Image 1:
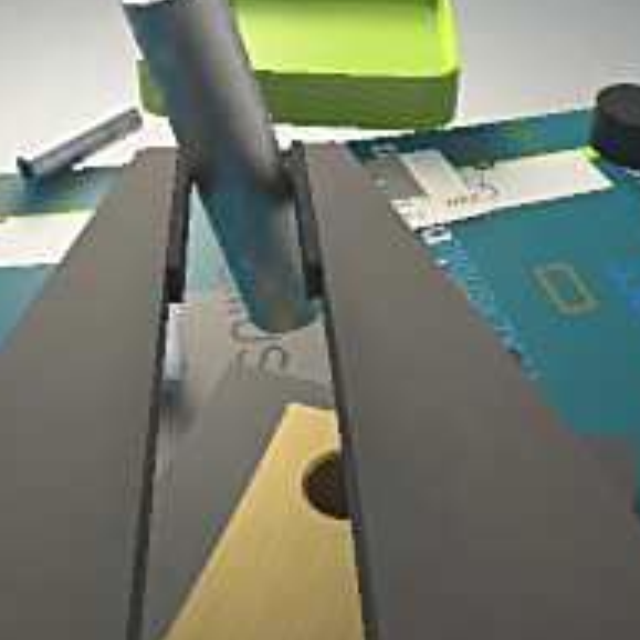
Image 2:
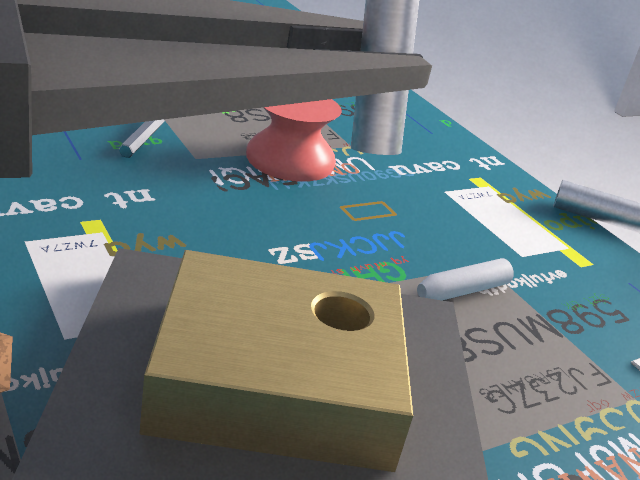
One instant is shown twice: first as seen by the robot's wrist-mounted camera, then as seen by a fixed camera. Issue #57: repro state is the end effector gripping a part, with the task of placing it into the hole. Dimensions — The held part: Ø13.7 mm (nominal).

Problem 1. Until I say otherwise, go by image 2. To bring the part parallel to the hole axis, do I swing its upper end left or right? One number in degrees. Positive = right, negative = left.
7
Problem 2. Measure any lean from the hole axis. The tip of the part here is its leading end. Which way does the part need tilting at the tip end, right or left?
Left
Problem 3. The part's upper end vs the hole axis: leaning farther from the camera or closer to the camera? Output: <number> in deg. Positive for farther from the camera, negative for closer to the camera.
15
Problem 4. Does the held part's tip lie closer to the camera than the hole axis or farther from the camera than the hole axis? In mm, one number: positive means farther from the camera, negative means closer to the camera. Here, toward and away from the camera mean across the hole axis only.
12.9
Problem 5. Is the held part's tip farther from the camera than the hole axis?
Yes
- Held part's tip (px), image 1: (289, 303)
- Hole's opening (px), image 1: (347, 484)
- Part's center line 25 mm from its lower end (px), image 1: (242, 180)
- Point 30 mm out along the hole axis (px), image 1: (359, 383)
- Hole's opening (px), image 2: (342, 310)
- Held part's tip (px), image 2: (375, 150)
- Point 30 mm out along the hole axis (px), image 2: (364, 220)
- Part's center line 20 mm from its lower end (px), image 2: (384, 74)
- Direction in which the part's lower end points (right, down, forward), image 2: [-0.09, 0.96, 0.27]
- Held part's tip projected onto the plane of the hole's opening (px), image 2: (344, 284)
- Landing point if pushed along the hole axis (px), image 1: (285, 466)
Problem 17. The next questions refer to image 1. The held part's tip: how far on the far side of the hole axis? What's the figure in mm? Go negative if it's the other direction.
3.7
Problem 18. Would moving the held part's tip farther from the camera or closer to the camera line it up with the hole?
Closer
